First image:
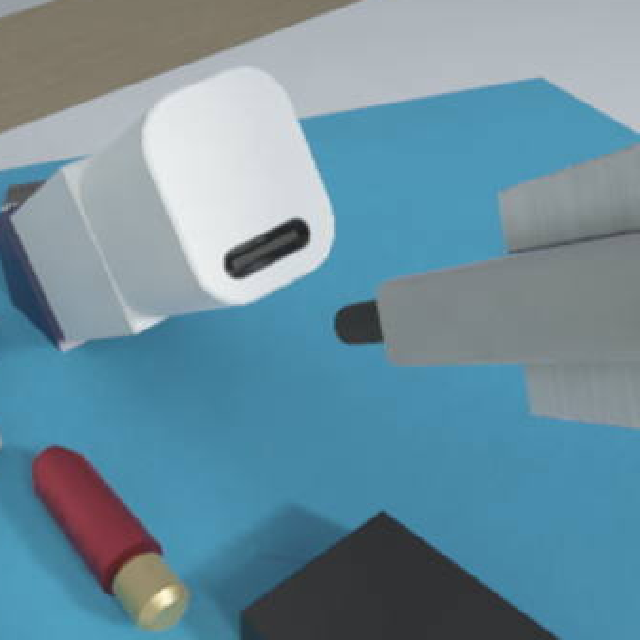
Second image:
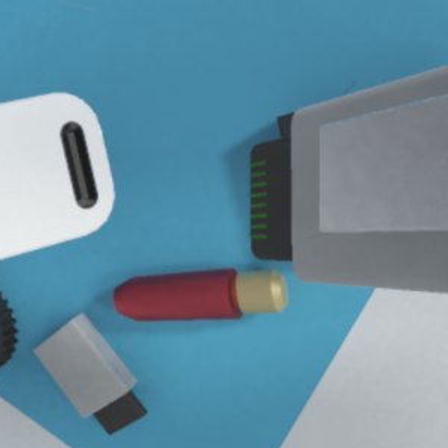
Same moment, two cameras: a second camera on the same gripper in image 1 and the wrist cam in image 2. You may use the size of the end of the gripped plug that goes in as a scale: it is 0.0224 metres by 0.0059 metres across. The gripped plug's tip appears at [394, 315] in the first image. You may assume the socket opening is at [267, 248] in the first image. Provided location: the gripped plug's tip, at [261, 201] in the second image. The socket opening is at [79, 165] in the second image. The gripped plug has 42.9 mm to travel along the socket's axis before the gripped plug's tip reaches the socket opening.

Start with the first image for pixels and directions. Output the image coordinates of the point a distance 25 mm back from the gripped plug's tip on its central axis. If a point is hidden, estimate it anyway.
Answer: [577, 293]
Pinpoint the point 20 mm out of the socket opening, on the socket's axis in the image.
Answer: [334, 229]
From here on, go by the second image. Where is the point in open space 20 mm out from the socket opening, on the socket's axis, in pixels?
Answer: [121, 153]
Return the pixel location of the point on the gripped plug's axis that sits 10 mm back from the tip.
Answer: [309, 196]
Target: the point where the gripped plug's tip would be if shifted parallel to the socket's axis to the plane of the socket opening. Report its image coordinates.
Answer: [132, 212]
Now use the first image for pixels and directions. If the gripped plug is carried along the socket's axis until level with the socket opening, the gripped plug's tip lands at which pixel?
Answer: [231, 330]
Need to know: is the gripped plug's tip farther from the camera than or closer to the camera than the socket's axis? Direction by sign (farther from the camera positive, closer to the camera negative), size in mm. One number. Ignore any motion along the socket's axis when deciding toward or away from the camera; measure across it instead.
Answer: -12.3
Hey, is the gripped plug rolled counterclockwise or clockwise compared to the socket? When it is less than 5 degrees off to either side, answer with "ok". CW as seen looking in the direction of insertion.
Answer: clockwise
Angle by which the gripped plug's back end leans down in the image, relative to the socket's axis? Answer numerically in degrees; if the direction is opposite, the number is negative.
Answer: -1
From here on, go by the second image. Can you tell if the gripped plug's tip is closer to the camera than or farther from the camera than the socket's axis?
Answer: farther
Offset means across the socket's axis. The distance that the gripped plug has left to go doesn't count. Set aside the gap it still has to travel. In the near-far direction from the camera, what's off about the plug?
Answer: It's too far from the camera.
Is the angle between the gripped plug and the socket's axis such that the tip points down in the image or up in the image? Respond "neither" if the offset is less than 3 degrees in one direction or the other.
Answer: neither
